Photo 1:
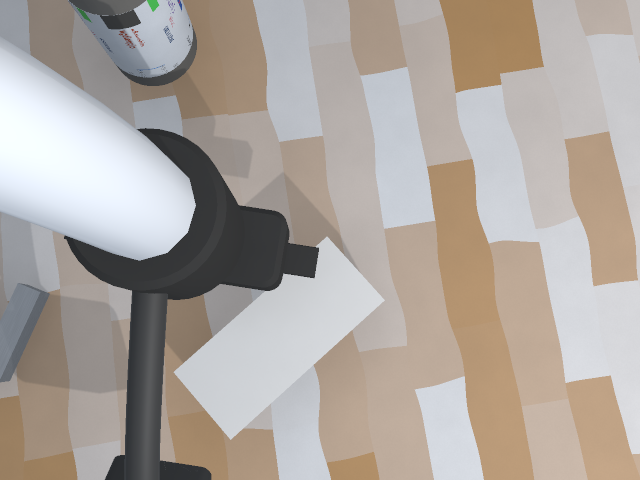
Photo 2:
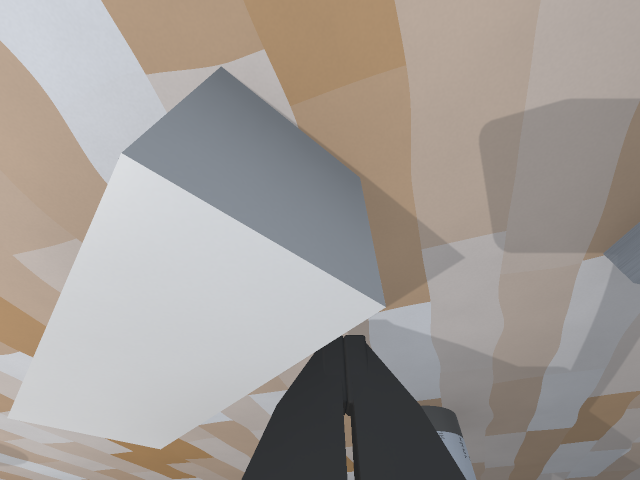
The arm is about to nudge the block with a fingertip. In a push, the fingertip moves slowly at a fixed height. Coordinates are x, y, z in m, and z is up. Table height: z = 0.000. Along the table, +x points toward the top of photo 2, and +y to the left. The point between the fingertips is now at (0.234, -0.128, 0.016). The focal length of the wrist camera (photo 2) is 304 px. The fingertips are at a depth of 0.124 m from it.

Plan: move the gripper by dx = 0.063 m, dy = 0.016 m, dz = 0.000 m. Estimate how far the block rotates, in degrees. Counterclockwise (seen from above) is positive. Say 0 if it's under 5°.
32

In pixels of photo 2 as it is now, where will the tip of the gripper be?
(294, 218)

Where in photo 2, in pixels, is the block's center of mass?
(184, 297)

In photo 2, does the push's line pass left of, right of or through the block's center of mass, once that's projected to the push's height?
Right of it
